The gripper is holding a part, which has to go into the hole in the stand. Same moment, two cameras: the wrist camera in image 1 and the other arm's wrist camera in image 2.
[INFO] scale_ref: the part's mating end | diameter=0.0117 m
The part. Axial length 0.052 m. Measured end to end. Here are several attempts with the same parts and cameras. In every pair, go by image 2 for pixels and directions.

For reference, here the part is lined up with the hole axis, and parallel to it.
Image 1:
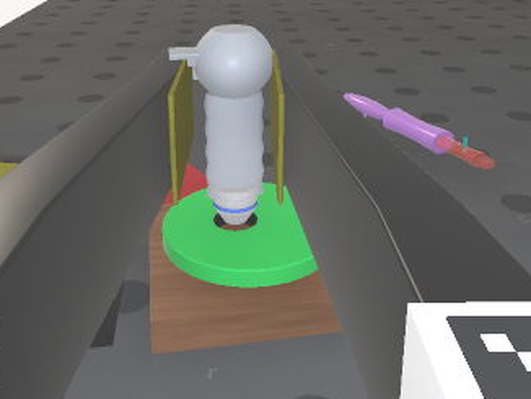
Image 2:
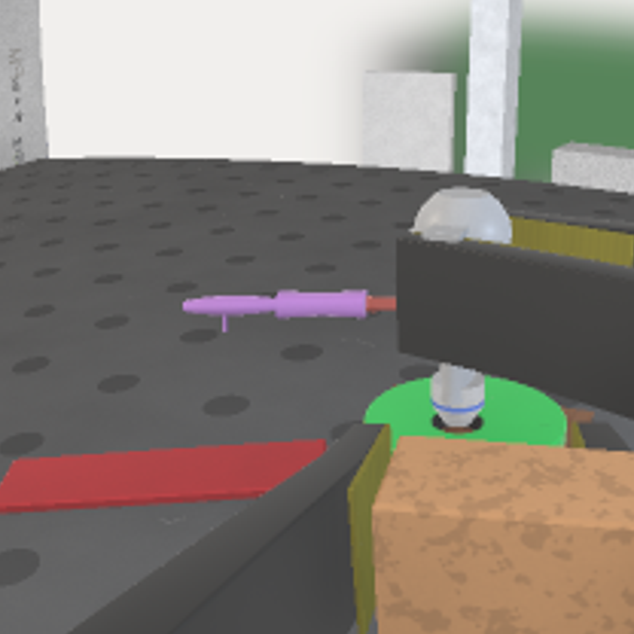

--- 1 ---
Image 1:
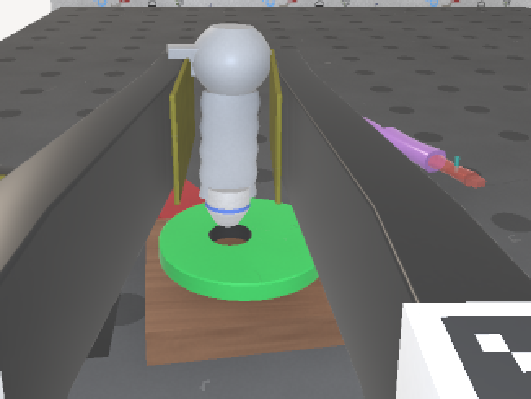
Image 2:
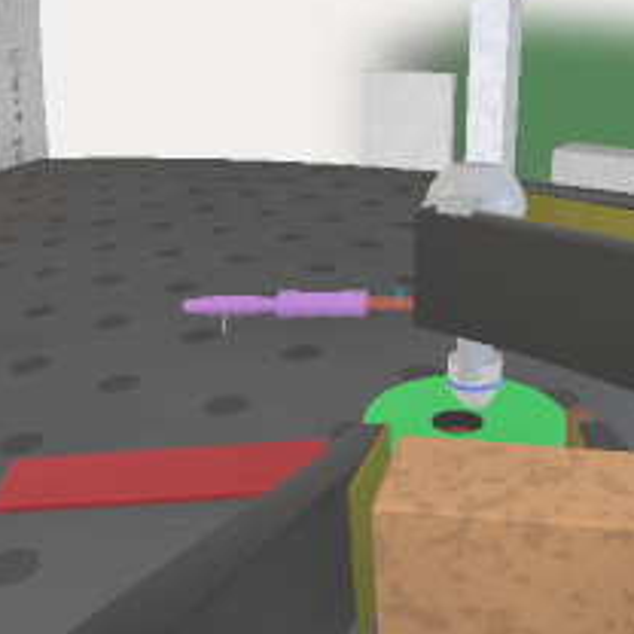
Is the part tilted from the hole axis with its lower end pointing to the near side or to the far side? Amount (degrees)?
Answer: near side, 2°
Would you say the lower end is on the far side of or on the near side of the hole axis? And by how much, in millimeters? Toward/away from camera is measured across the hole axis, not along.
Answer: near side, 2.4 mm
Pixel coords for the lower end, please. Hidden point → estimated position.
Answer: (475, 402)
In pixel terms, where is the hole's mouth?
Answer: (457, 421)
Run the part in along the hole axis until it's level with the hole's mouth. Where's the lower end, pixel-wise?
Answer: (474, 426)

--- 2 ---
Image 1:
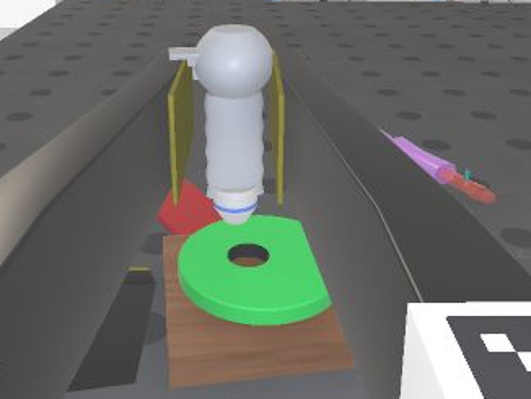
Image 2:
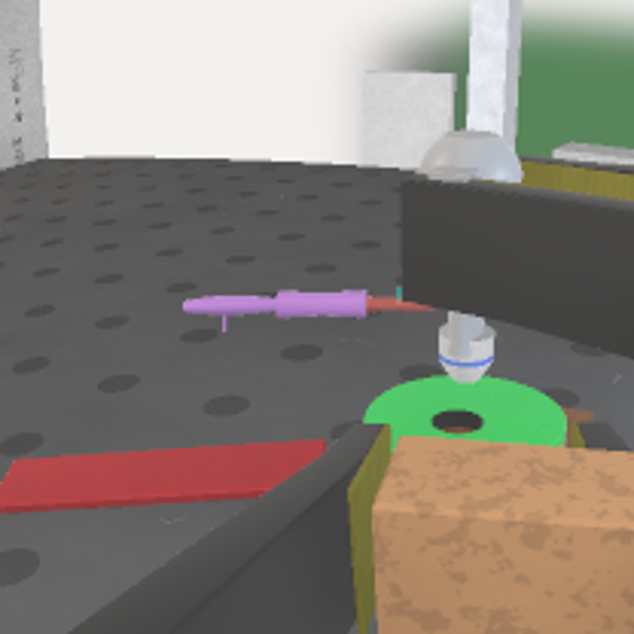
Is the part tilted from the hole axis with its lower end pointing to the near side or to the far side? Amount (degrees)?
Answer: far side, 1°
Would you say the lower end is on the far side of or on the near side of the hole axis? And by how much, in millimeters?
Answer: near side, 4.7 mm
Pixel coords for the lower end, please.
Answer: (465, 376)
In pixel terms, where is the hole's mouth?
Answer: (457, 421)
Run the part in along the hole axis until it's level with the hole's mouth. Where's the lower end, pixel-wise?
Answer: (464, 431)
